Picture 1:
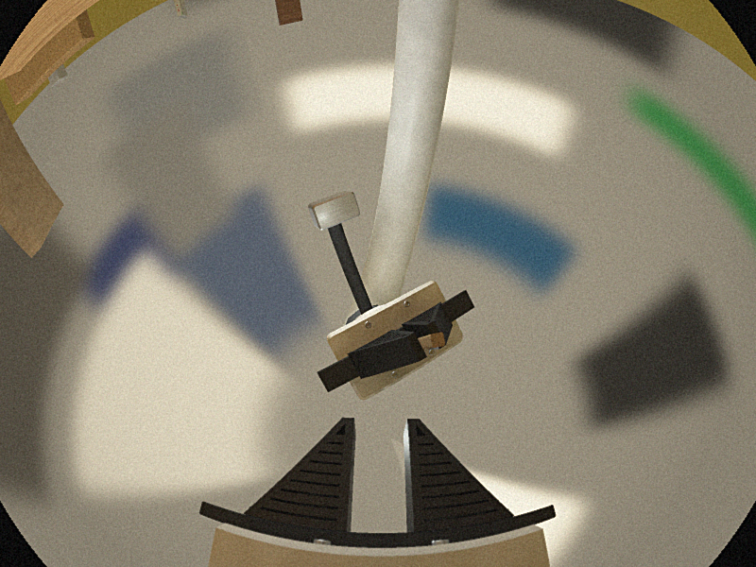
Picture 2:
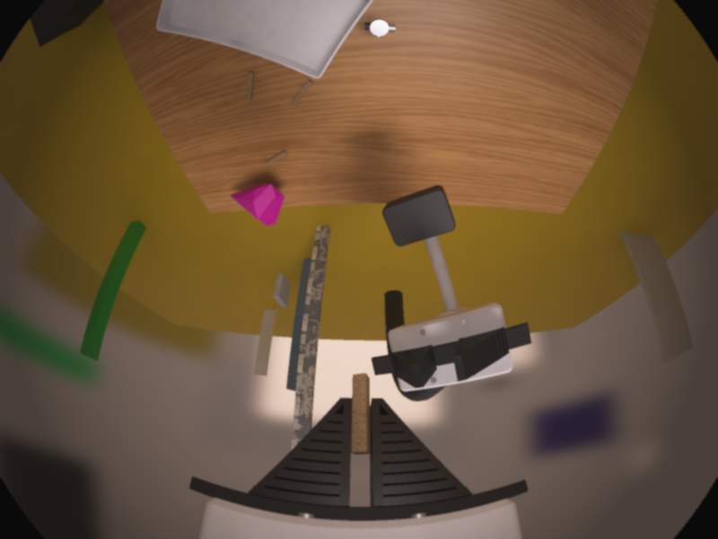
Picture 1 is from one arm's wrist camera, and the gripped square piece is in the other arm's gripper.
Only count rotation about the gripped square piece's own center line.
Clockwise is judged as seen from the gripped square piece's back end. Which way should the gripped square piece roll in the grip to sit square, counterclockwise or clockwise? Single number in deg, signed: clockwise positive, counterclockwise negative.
19

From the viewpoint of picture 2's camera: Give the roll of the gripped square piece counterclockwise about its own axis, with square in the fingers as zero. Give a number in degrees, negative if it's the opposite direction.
19

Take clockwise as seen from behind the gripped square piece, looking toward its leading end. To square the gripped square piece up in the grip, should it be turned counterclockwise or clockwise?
Clockwise

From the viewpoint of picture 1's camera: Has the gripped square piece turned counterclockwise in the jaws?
No
